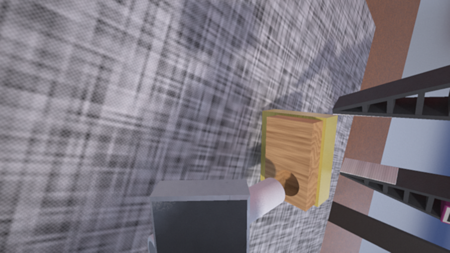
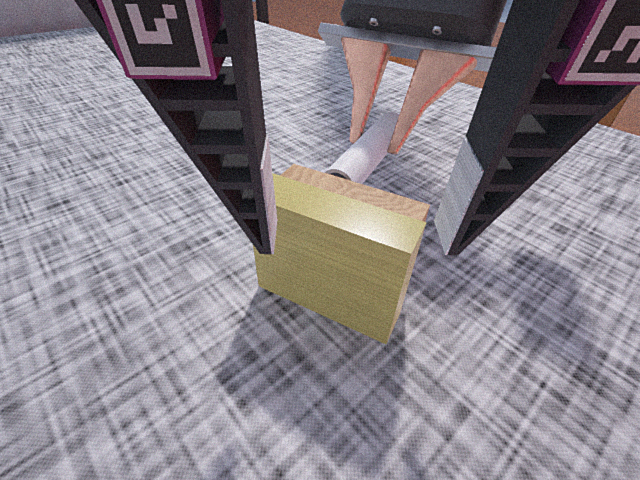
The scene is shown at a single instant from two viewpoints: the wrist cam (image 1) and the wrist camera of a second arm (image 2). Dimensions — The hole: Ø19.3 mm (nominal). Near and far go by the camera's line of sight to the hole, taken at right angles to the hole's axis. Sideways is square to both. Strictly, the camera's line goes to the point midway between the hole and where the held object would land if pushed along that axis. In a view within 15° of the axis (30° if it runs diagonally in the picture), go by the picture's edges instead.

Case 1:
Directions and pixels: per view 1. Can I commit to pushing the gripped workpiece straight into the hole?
Yes. It's lined up and straight, so slide it straight in.
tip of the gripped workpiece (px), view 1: (273, 190)
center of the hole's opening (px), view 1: (286, 183)
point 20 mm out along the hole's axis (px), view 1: (269, 192)
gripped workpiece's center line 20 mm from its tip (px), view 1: (253, 202)
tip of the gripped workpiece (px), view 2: (337, 185)
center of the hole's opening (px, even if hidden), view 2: (322, 201)
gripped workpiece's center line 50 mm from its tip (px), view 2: (374, 144)
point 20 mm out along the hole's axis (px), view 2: (341, 181)
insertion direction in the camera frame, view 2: [-0.47, 0.58, -0.67]
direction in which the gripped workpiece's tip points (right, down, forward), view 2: [-0.47, 0.58, -0.67]
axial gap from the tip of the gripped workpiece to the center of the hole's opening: 16 mm
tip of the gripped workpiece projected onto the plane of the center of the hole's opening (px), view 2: (322, 201)
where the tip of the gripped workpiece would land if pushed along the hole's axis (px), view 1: (286, 183)
